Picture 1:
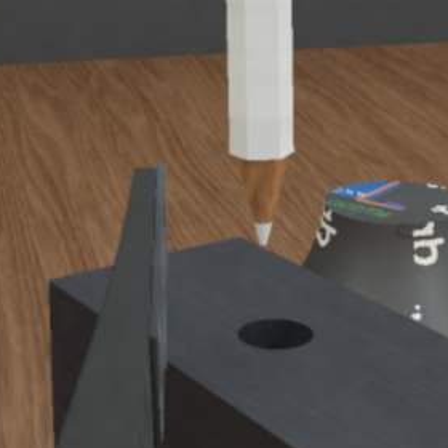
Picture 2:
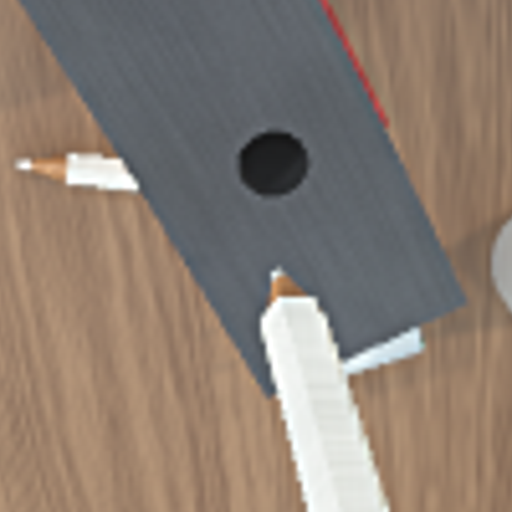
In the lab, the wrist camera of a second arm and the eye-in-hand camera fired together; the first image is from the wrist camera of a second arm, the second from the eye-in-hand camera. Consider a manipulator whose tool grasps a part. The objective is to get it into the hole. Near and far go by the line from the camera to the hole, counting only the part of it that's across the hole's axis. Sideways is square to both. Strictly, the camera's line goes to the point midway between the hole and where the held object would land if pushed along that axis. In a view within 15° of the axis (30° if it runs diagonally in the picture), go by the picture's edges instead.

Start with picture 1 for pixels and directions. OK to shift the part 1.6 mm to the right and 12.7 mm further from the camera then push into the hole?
Not yet. That move goes the wrong way. Shift the part 1.6 mm to the right and 12.7 mm nearer to the camera. Then slide it straight in.
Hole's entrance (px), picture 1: (275, 333)
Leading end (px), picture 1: (263, 244)
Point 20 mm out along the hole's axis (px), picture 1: (275, 189)
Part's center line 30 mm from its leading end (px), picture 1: (259, 36)
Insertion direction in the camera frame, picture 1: [0.01, 0.99, 0.16]
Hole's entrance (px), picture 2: (273, 164)
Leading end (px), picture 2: (278, 271)
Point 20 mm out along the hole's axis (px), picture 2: (295, 228)
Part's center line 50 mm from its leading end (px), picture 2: (344, 497)
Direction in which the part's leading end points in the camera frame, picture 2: [-0.01, -0.61, 0.79]
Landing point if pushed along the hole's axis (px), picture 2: (270, 244)
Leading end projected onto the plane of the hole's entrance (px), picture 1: (263, 298)
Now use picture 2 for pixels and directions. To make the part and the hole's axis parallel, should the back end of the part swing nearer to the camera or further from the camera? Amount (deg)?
Nearer, 1 degree
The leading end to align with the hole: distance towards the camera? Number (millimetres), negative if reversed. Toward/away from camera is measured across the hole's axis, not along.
12.2
